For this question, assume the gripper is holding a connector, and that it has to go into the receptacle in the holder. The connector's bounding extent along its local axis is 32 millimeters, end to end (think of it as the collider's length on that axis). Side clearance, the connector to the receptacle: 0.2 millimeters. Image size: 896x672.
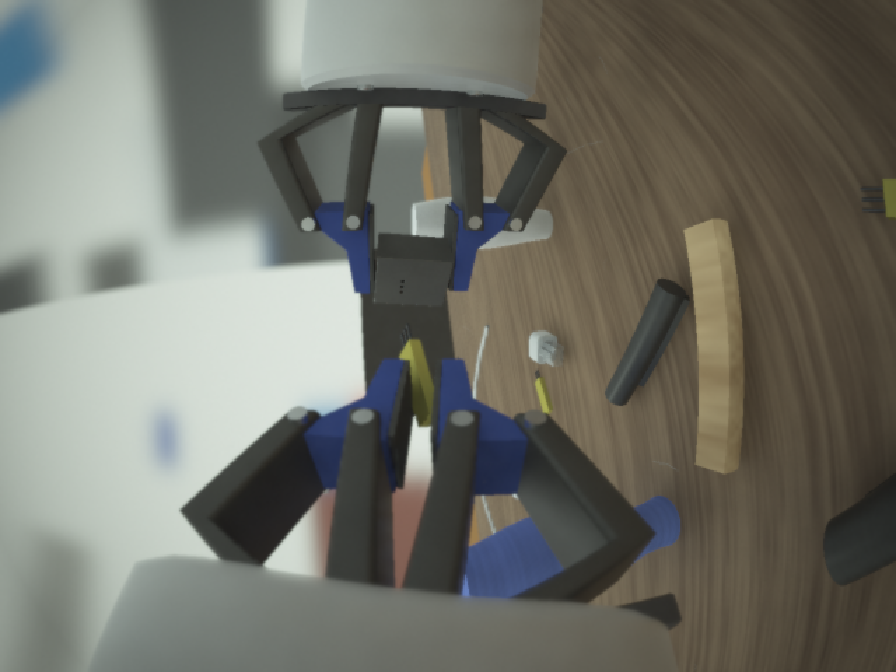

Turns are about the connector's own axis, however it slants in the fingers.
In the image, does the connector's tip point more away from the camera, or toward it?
away
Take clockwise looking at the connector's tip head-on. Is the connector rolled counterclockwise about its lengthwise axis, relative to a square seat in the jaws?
yes
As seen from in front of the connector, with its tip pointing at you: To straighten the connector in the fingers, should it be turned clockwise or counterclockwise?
clockwise
